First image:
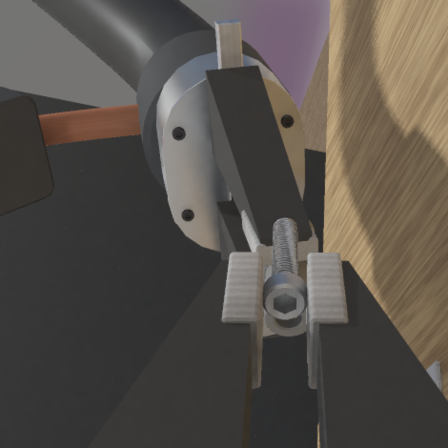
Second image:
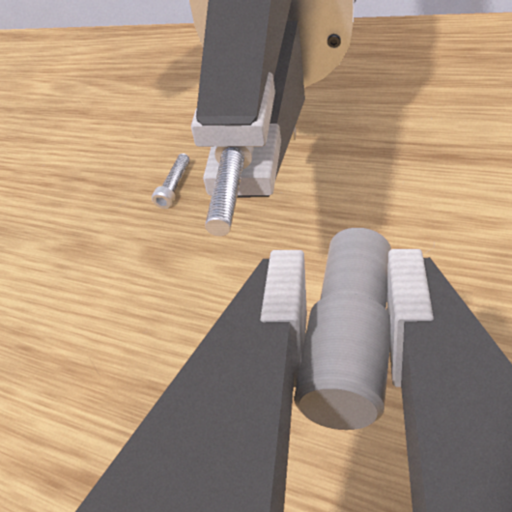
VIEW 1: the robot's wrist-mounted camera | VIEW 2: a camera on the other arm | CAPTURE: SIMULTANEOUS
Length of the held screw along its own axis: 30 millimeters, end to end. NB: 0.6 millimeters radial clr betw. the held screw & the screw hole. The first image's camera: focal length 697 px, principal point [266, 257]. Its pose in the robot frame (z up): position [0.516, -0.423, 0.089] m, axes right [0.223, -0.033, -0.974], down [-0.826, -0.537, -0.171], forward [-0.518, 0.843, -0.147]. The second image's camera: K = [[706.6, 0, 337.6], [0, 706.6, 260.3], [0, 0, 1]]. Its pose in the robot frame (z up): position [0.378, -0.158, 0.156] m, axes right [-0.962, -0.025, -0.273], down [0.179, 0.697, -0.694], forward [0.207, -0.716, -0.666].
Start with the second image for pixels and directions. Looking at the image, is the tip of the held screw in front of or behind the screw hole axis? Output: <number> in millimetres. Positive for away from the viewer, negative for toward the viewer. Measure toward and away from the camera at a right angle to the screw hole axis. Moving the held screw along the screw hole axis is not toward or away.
7.3

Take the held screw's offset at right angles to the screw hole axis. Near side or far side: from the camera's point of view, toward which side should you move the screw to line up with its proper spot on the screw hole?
Near side

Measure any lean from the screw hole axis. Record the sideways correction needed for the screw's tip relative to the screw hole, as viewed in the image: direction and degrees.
Left, 5°

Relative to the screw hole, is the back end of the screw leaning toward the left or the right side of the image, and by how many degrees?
Toward the left side, 5 degrees

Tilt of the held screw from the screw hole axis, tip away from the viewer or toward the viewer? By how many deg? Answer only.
1 degree toward

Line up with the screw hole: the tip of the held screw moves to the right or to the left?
Right

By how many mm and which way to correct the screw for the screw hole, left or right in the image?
32.1 mm right

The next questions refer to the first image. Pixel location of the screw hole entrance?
[288, 319]

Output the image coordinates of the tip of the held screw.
[285, 227]

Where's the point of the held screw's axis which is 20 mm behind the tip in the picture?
[285, 275]

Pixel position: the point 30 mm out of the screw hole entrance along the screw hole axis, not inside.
[289, 406]

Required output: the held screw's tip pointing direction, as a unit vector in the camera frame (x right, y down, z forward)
[0.02, -0.55, 0.83]

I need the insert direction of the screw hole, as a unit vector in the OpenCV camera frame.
[0.02, -0.62, 0.78]

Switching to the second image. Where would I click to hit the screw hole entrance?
[360, 248]

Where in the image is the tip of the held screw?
[217, 227]

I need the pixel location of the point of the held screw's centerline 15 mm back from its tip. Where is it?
[227, 183]

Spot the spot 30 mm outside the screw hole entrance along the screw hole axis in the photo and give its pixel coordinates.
[373, 161]

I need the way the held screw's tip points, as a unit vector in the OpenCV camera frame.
[-0.04, 0.74, -0.67]

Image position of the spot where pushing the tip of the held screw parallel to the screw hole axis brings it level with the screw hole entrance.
[214, 236]

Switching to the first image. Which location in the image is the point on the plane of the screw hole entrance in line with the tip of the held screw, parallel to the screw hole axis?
[285, 221]
